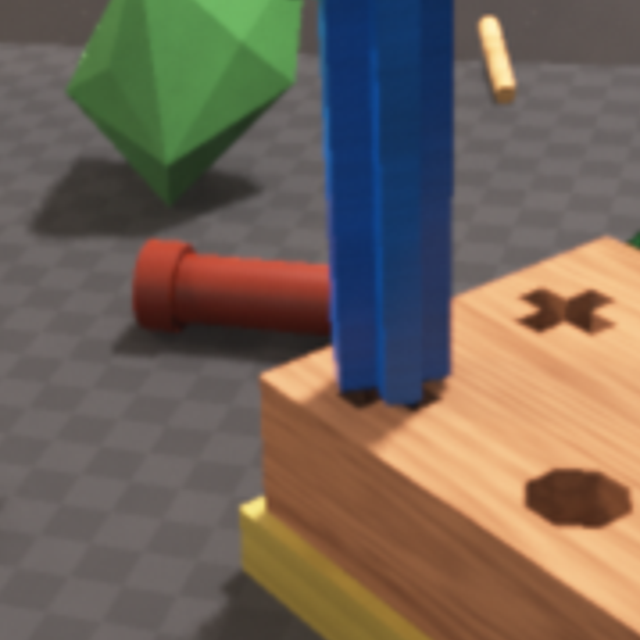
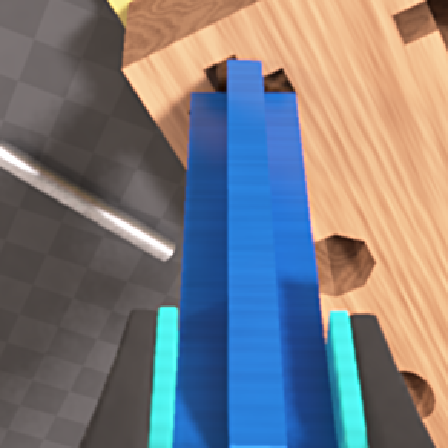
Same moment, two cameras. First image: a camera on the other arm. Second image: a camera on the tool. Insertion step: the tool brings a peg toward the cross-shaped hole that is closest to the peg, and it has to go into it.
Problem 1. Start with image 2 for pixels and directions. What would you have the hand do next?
Turn the peg 28° anticlockwise, as seen from its tail end. Then guide it straight in.

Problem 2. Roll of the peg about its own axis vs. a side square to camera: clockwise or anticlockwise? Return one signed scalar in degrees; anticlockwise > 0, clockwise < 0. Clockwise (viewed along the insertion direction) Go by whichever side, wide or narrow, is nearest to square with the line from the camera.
-3
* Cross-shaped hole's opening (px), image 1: [391, 383]
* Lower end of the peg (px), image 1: [392, 380]
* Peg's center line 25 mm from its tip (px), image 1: [389, 246]
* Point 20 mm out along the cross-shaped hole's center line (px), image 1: [394, 277]
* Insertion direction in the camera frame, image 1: [0.10, 0.79, 0.60]
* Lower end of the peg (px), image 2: [242, 104]
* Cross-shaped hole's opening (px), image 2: [242, 103]
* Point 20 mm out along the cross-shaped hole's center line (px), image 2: [248, 162]
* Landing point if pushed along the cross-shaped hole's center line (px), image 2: [242, 103]
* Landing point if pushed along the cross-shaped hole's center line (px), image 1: [392, 383]

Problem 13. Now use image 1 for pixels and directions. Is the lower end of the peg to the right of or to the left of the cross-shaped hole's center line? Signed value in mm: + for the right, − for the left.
0.0
